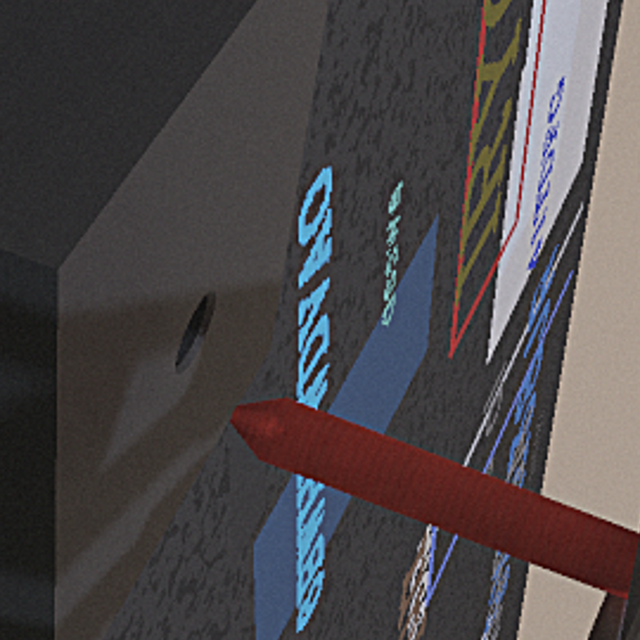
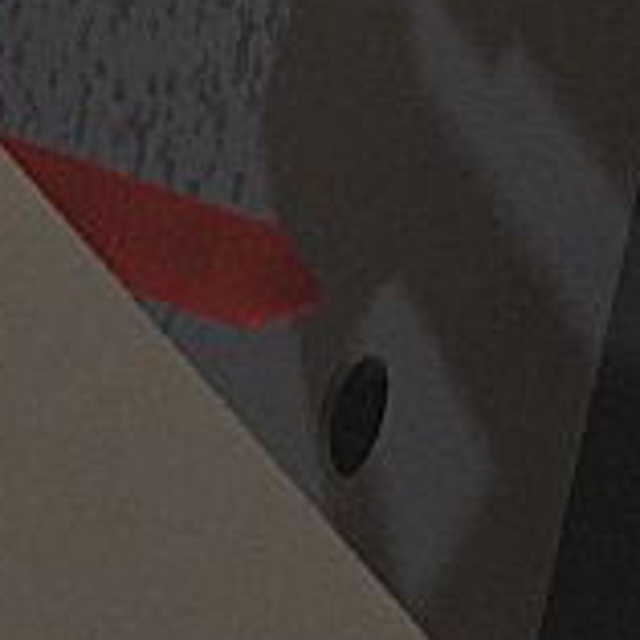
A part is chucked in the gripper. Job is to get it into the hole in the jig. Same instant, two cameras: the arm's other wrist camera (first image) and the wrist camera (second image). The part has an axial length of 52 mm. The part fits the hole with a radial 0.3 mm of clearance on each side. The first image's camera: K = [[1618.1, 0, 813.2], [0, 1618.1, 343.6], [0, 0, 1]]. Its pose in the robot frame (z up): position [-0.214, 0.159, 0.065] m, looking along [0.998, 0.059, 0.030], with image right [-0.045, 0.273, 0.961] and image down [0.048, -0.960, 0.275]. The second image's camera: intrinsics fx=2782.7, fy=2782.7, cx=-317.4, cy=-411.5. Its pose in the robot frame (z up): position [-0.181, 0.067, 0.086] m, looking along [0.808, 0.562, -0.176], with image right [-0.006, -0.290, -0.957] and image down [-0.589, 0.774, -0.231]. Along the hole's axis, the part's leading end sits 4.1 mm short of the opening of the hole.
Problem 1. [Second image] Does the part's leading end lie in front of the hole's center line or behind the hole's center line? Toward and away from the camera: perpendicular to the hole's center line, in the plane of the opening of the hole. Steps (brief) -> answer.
The second image: tip at [314, 296], hole at [351, 411]
The first image: tip at [234, 413], hole at [196, 332]
Let g be the gap along the axis, d the offset away from the second image's camera, and s the offset downward in the second image
s ≈ -4.1 mm
In the second image it looks 2.8 mm out along the axis: 0.9 g + 0.43 d + 0.01 s = 2.8
In the first image it looks 4.3 mm across the axis (down is positive): -0.73 d - 0.68 s = 4.3
Solving: g = 4.1 mm, d = -2.1 mm
Final answer: in front
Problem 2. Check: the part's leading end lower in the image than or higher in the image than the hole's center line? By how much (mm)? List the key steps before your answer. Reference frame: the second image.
Tip at [314, 296], hole at [351, 411]
Gap along the axis ≈ 4.1 mm
Pushed straight in, it lands at [399, 327]
Its miss has a component of 96.1 px toward the top of the picture
Scale that way ≈ 23.39 px/mm
Offset = 96.1 / 23.39 = 4.1 mm
Final answer: 4.1 mm higher
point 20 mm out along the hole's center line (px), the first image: [478, 438]
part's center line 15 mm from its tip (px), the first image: [442, 493]
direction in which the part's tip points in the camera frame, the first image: [-0.93, -0.37, -0.09]
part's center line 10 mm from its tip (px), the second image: [107, 226]
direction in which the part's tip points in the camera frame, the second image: [0.92, 0.34, 0.18]
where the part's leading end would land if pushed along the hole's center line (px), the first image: [176, 392]
